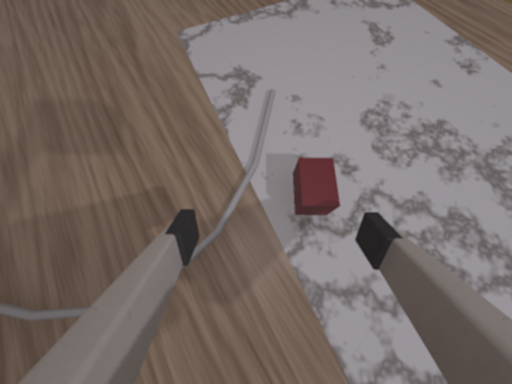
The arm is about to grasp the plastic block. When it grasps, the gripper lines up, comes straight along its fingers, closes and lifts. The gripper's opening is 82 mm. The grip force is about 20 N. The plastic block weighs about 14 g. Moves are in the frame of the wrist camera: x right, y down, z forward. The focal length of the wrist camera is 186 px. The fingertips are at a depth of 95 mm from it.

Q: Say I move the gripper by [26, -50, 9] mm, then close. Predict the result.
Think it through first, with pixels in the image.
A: Open fingertips: [249, 131] and [397, 132]
Their height above the table: 40 mm
Way in: clear.
Between the pads: nothing. They close 15 mm to the side of it.
Answer: The fingers miss it, and close on air.
